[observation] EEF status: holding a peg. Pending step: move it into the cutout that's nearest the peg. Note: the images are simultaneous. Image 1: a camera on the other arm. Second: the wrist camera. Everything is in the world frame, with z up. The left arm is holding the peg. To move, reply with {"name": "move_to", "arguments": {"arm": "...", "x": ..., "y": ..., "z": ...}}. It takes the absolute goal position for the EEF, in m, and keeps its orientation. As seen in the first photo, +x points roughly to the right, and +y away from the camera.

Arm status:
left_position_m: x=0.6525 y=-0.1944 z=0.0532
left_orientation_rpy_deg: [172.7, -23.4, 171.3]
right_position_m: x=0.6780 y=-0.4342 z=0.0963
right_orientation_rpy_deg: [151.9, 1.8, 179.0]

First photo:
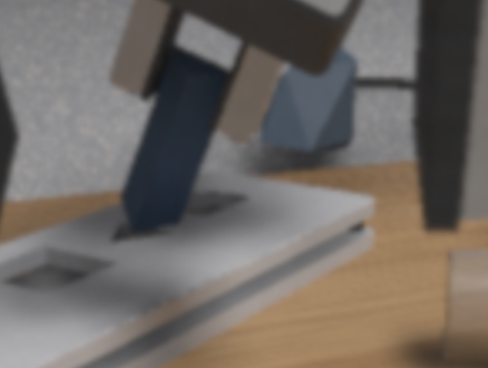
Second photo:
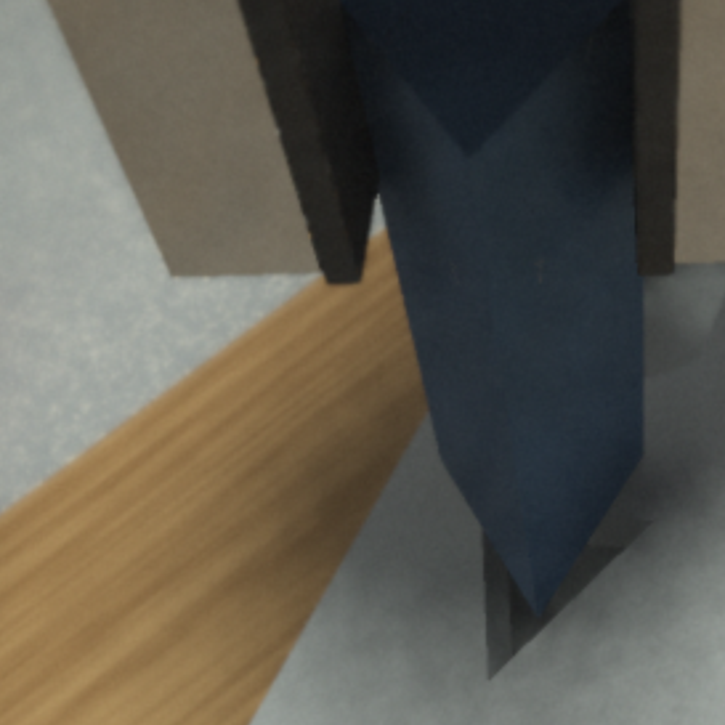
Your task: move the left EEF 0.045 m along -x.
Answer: {"name": "move_to", "arguments": {"arm": "left", "x": 0.6075, "y": -0.1944, "z": 0.0532}}
